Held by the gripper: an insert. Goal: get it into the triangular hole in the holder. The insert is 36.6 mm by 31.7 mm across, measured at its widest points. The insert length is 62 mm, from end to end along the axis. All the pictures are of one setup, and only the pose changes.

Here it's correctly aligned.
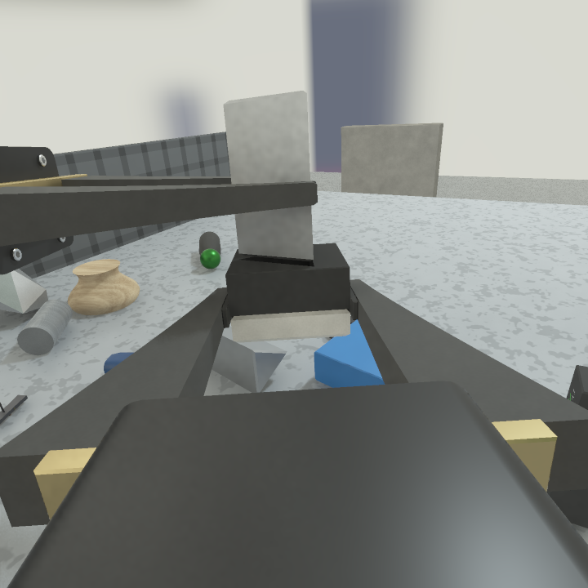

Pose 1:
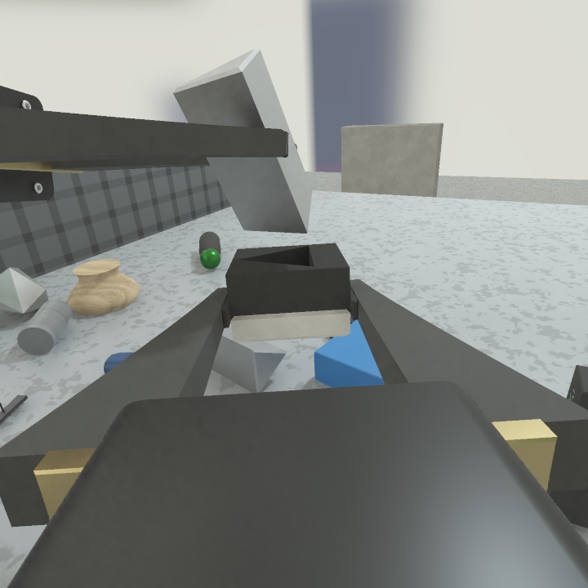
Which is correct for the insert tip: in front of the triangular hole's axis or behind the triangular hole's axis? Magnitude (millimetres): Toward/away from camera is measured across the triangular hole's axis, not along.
2.2 mm behind
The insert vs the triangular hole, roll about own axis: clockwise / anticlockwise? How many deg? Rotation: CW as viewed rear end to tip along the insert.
10.9° clockwise
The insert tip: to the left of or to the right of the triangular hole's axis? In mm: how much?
1.5 mm right
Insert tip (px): (288, 219)

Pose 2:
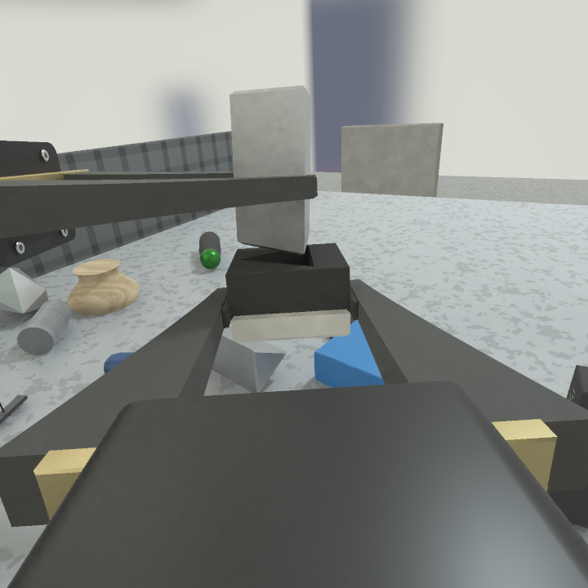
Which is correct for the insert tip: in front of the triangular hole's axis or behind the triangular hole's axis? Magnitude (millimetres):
4.2 mm behind
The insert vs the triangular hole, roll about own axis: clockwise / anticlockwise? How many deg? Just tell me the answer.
6.9° clockwise
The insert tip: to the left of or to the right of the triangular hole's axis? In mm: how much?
1.2 mm left
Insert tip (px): (283, 244)

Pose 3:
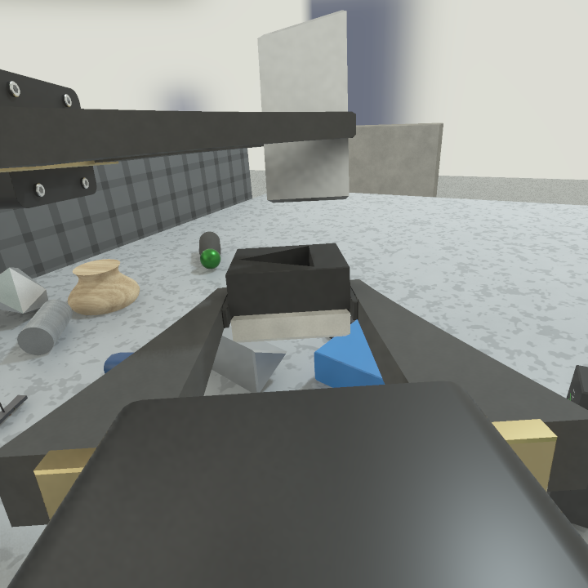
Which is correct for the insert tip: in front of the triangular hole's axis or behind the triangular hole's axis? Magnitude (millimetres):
4.2 mm in front
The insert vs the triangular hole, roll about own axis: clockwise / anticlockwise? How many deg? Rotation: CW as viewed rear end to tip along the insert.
2.2° clockwise
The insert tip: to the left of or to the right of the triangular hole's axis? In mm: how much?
14.5 mm right
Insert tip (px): (318, 200)

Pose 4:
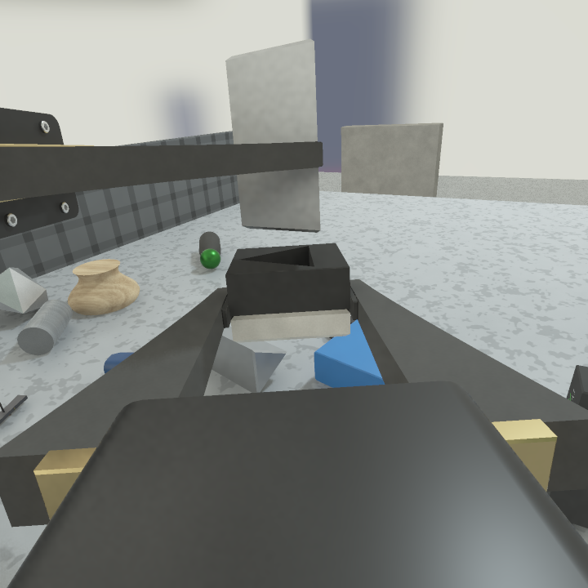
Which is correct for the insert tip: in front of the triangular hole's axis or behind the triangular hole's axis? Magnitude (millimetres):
8.9 mm in front
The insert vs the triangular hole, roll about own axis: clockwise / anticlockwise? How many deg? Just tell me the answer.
3.2° clockwise
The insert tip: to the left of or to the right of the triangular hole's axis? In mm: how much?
3.5 mm right
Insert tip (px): (293, 226)

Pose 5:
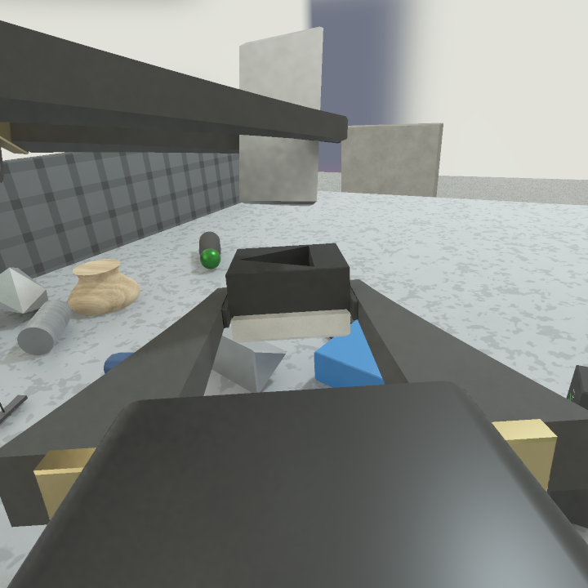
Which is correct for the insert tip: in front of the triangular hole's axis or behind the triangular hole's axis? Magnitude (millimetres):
1.1 mm behind
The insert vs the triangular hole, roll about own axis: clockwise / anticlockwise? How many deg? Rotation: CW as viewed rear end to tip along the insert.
0.4° clockwise
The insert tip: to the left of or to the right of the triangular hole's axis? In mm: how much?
2.2 mm right
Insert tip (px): (288, 204)

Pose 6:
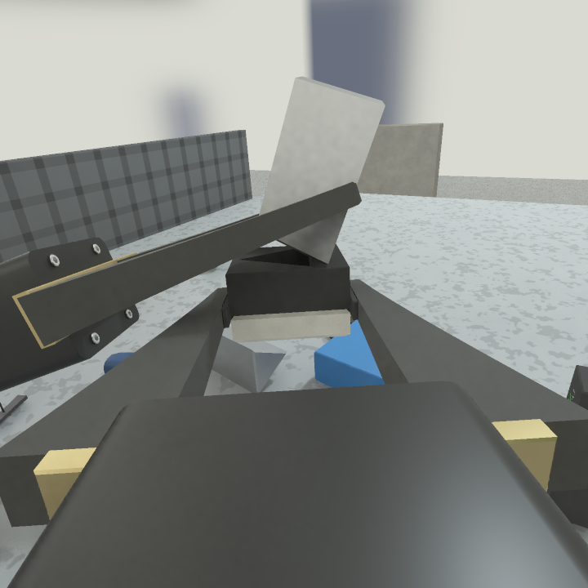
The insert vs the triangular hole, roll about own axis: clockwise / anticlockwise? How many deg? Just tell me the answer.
1.0° clockwise
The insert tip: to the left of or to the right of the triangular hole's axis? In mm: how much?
6.7 mm right
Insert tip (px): (301, 244)

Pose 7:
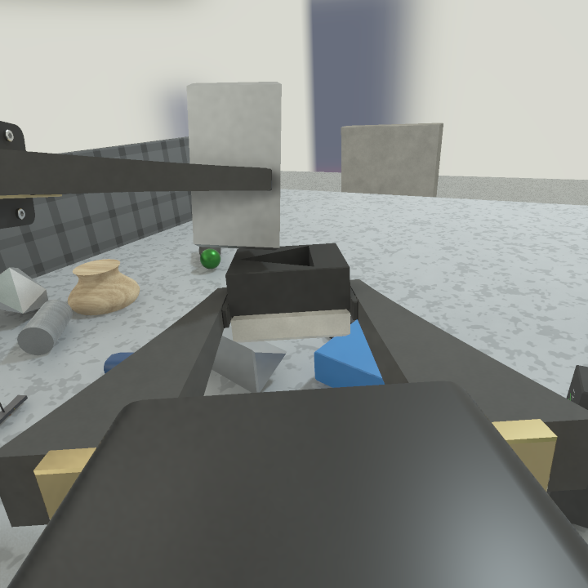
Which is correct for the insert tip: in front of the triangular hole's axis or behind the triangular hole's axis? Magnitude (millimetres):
0.2 mm in front
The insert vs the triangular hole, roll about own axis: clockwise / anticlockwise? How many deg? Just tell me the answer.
19.1° anticlockwise
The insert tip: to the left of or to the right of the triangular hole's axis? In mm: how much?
18.8 mm left
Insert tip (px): (243, 245)
